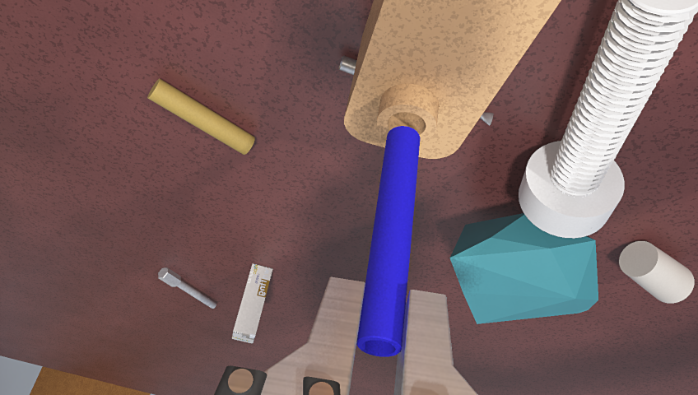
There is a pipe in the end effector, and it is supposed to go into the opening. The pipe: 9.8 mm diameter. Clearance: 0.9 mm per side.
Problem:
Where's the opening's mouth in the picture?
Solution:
[406, 125]
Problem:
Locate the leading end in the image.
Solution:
[403, 138]
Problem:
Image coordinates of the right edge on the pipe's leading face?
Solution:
[420, 140]
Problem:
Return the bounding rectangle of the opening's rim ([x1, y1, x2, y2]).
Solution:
[387, 112, 425, 137]
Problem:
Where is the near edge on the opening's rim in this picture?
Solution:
[408, 112]
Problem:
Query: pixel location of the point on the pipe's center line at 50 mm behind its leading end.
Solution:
[386, 286]
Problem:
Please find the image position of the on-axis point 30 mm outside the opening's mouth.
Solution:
[394, 209]
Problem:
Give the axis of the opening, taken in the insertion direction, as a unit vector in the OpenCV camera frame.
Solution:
[0.16, -0.84, 0.52]
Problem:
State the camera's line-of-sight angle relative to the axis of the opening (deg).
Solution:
50°
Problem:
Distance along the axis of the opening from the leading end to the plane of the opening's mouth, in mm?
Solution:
6.8 mm
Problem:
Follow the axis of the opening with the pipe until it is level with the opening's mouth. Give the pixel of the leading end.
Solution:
[405, 120]
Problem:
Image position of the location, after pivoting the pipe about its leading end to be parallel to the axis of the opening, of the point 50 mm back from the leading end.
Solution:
[380, 298]
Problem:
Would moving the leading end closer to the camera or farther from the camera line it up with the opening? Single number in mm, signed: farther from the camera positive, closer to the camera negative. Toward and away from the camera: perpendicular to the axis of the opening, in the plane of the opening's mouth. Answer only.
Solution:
1.9
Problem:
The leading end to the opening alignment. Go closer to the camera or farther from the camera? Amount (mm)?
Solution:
farther, 1.9 mm
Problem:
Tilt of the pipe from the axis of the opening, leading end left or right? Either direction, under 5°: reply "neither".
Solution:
neither
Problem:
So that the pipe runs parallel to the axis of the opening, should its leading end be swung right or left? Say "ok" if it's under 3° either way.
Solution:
ok
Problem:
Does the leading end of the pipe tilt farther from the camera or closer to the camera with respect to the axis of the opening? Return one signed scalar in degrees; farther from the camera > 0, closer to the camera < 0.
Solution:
8
